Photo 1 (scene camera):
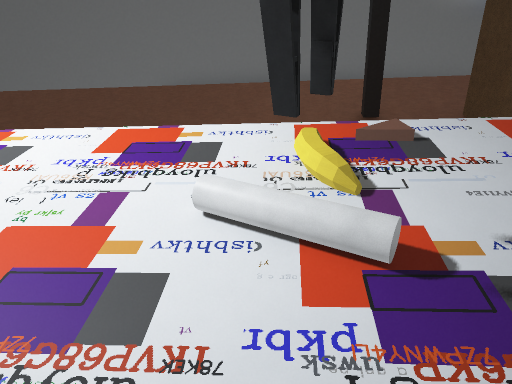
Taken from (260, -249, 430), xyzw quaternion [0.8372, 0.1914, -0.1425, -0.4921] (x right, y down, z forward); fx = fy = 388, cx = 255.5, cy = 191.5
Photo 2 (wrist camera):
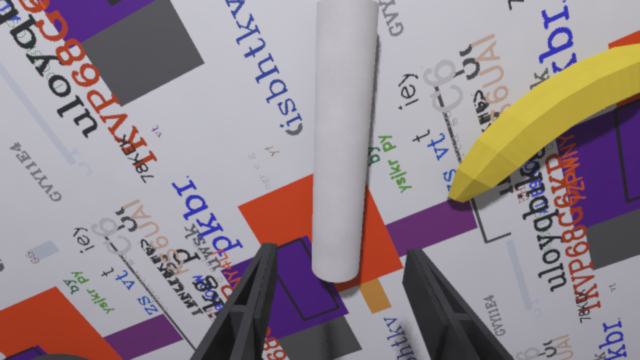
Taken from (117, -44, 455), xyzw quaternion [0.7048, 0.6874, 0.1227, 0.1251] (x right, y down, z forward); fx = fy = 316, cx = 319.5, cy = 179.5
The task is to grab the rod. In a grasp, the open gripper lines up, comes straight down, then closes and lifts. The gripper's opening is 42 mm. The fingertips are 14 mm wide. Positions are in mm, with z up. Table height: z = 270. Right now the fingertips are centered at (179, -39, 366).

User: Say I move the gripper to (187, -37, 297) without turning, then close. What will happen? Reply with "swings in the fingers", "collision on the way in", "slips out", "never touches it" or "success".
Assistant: slips out
